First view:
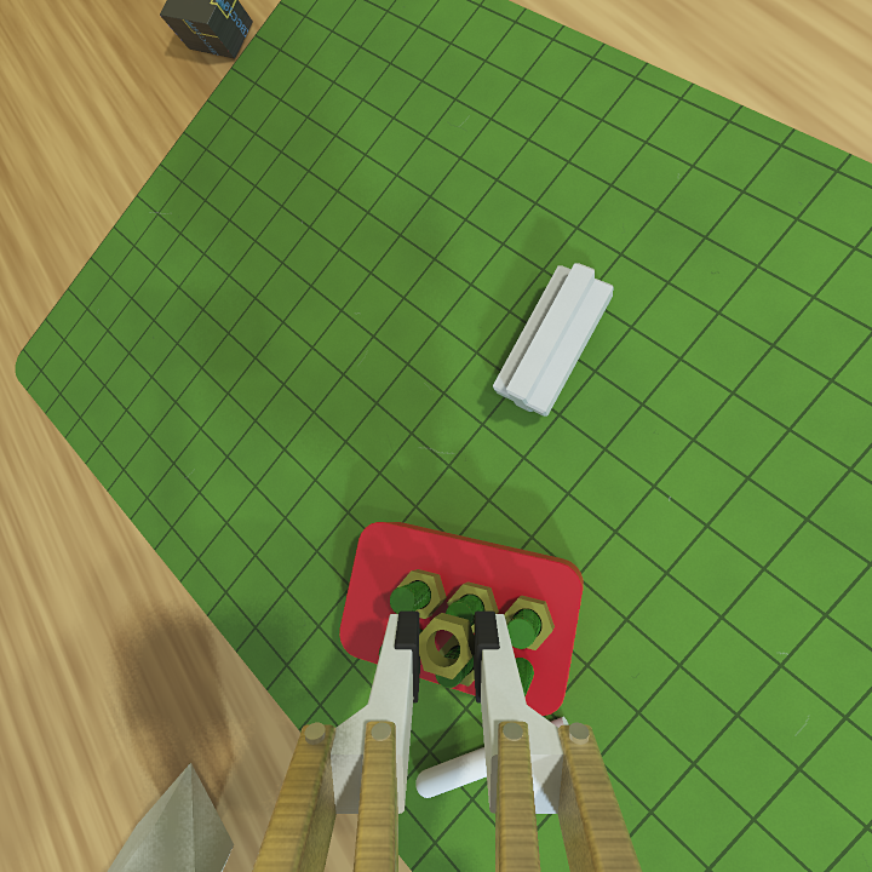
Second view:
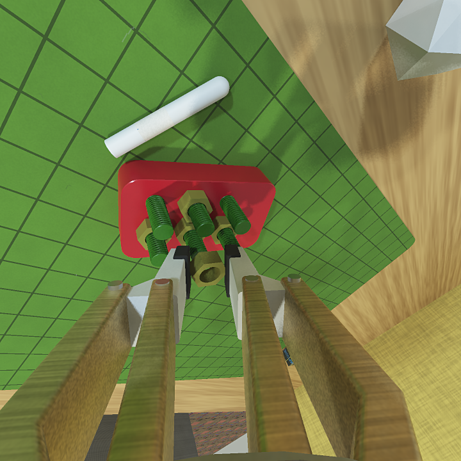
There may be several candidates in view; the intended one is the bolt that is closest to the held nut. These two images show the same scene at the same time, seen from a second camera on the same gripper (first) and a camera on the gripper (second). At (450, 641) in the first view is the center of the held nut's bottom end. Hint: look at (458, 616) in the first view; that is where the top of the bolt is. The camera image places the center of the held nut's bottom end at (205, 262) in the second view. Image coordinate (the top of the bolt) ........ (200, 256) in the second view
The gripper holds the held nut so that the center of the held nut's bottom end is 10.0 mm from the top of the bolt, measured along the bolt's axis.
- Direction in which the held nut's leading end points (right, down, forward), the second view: [-0.37, -0.62, 0.69]
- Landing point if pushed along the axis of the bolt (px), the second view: (199, 249)
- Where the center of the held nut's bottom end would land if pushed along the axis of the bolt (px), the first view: (459, 634)
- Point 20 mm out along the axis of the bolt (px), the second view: (211, 284)
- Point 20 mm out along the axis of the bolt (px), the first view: (441, 628)
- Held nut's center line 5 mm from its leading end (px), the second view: (208, 269)
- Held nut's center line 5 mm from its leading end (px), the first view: (446, 645)
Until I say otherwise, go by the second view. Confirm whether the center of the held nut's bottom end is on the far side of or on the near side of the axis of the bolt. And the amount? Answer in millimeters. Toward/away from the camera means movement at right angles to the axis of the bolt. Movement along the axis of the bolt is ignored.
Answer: Near side, 5.7 mm
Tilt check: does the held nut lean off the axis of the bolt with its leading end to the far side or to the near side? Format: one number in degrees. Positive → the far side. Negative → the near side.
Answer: 2
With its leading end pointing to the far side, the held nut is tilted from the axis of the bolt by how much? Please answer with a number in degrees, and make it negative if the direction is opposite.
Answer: 2
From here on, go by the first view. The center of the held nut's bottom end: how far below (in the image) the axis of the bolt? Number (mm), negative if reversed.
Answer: 5.8
